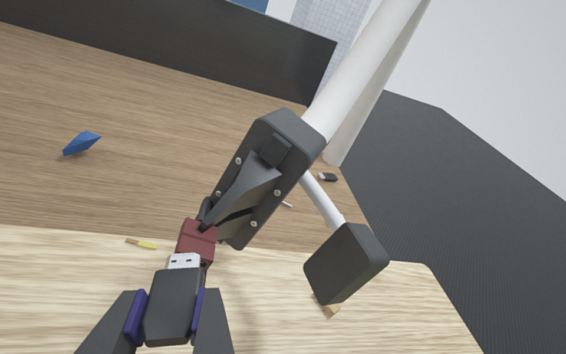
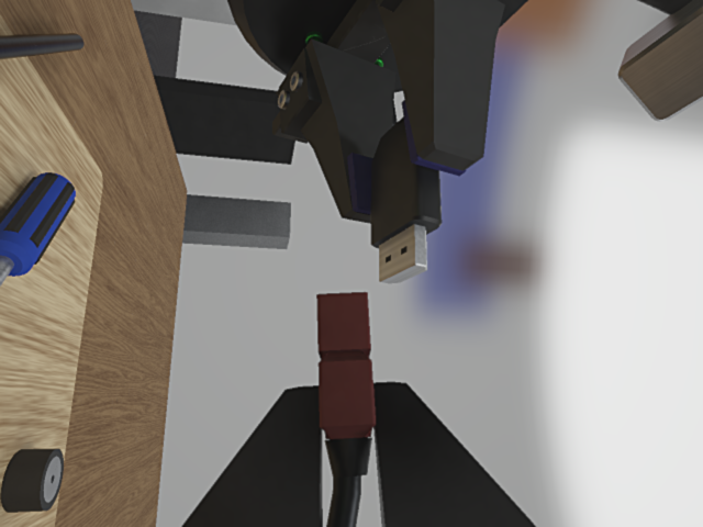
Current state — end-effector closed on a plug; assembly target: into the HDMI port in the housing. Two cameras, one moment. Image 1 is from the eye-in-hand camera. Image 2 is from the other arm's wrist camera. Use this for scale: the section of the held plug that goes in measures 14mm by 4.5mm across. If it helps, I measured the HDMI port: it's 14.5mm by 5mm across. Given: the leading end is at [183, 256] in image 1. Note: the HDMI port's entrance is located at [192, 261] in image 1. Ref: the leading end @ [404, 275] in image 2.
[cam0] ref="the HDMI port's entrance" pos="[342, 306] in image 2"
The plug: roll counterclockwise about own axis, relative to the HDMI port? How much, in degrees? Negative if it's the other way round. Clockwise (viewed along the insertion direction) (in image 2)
28
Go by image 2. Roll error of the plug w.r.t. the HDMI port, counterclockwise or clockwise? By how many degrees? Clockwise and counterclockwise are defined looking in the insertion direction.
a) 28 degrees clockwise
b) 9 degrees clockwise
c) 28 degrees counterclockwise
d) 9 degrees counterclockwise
c
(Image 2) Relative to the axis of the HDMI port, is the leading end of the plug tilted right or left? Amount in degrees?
Left, 4 degrees
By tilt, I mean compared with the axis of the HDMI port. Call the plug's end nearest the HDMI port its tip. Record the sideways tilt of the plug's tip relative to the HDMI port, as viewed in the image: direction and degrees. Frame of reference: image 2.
Left, 4°
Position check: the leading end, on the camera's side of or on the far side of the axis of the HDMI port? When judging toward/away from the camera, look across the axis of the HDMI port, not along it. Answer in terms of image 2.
Far side
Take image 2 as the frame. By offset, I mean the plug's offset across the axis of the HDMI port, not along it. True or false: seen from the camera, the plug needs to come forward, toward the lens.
True
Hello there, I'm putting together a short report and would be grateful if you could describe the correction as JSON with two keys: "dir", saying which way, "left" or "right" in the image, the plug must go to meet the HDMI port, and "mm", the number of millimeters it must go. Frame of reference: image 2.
{"dir": "left", "mm": 13}
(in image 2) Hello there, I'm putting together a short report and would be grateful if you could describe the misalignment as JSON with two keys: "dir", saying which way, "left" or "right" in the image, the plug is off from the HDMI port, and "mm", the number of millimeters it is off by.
{"dir": "right", "mm": 13}
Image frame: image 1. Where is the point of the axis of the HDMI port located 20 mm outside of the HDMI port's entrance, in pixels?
[185, 299]
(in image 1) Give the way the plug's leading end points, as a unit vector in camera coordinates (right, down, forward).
[-0.11, -0.58, 0.81]
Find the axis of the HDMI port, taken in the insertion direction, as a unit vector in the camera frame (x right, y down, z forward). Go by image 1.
[-0.06, -0.62, 0.78]
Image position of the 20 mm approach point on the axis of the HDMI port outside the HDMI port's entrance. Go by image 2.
[338, 213]
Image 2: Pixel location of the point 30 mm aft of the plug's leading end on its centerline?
[403, 153]
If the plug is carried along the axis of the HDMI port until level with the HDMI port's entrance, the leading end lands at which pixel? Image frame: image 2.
[408, 313]
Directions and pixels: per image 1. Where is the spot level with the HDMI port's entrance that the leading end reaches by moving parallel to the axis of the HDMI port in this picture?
[187, 241]
